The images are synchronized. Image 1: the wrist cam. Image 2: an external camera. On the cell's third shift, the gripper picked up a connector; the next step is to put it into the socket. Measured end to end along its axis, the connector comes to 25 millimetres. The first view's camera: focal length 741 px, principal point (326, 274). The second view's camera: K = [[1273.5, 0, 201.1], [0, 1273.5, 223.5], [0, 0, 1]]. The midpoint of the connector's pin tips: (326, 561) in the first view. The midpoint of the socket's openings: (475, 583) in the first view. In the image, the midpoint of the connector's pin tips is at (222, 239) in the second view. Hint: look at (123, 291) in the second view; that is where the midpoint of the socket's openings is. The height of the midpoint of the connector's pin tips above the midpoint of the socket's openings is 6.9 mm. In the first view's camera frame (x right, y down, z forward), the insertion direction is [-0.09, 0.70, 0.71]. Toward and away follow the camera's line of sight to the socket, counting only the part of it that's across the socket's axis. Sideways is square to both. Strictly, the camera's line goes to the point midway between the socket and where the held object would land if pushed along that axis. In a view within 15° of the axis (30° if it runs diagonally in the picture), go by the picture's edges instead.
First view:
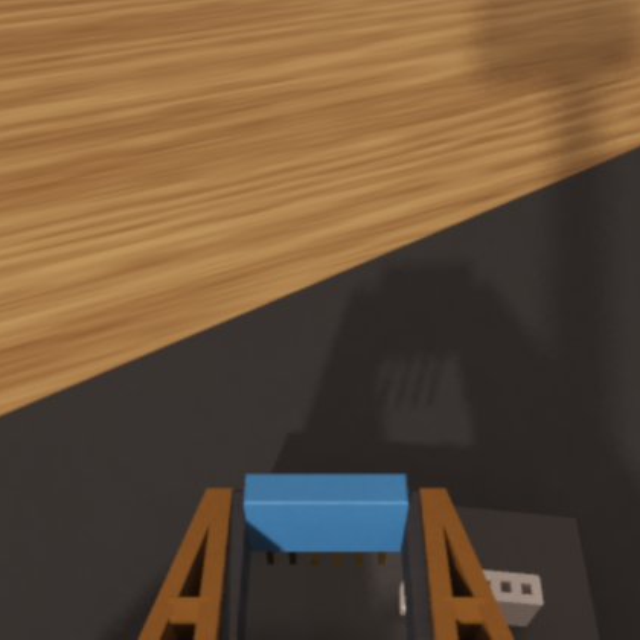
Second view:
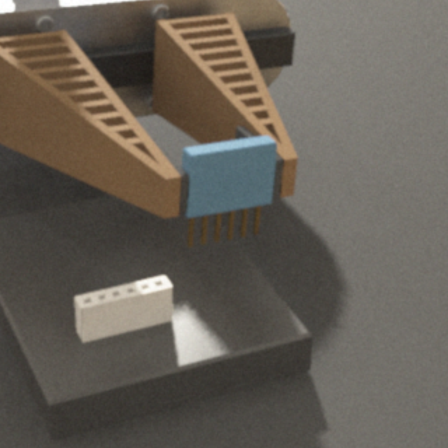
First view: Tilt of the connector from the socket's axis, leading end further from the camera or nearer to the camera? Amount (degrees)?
4 deg further
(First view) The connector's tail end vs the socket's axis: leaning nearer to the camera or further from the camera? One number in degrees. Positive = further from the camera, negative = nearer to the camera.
-4
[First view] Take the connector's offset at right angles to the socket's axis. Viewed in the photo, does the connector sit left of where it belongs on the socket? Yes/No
Yes
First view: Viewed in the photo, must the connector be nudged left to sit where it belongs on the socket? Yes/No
No
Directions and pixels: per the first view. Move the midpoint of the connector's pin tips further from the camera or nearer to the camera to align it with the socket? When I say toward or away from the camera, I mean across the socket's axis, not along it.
further
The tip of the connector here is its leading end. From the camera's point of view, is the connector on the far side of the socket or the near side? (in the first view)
The near side
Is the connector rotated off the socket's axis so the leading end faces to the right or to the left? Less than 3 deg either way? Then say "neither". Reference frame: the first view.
right
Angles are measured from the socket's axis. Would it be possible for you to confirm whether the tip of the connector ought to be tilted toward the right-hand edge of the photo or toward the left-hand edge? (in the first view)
It ought to be tilted toward the left-hand edge.
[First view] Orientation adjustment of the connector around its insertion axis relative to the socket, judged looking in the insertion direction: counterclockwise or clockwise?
clockwise
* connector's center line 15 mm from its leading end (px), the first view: (326, 519)
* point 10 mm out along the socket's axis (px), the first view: (489, 558)
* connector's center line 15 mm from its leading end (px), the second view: (227, 183)
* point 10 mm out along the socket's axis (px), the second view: (122, 255)
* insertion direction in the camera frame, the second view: [0.00, 0.85, 0.53]
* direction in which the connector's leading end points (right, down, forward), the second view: [-0.06, 0.88, 0.48]
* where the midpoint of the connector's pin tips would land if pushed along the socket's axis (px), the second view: (222, 263)
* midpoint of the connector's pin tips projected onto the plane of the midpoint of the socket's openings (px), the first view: (322, 579)
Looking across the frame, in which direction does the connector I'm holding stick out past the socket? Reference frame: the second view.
To the right.
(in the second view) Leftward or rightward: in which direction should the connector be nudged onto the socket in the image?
Leftward
